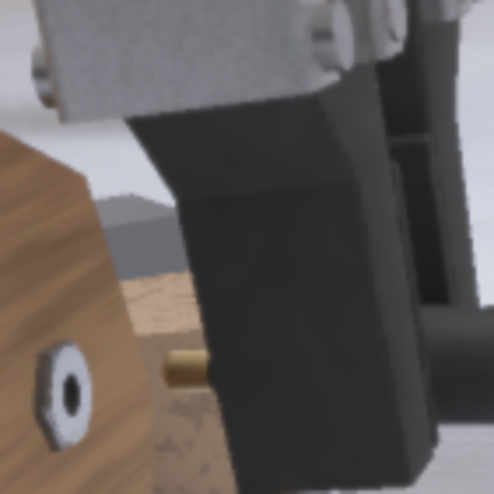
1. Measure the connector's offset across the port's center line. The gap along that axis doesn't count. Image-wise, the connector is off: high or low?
High
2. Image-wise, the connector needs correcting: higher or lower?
Lower
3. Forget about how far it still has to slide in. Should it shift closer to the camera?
Yes
